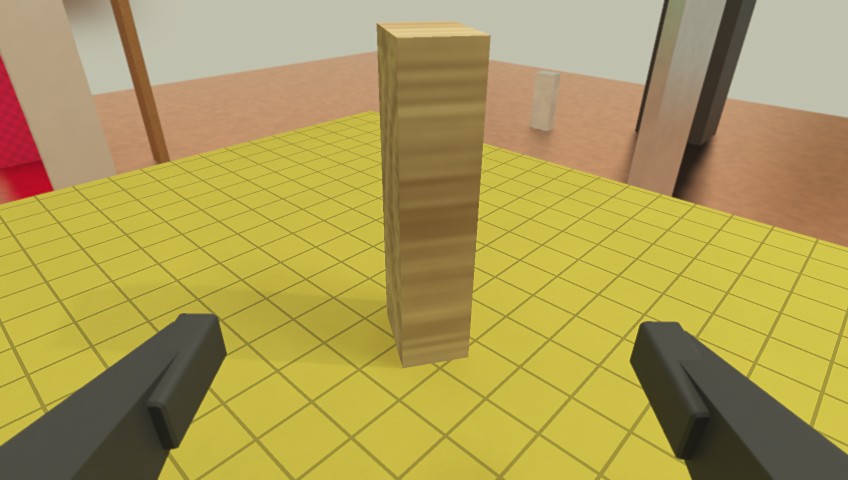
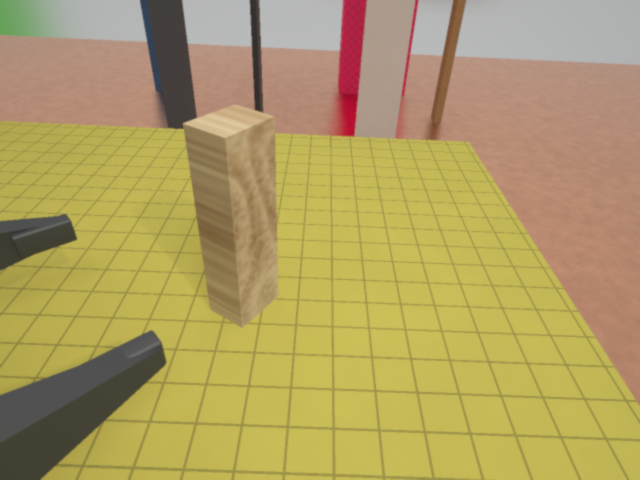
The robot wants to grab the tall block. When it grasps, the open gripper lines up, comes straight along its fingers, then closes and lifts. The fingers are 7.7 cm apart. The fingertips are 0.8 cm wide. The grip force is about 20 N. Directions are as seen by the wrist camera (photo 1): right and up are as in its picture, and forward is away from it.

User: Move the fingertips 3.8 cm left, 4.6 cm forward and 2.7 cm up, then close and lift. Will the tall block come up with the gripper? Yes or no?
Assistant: No
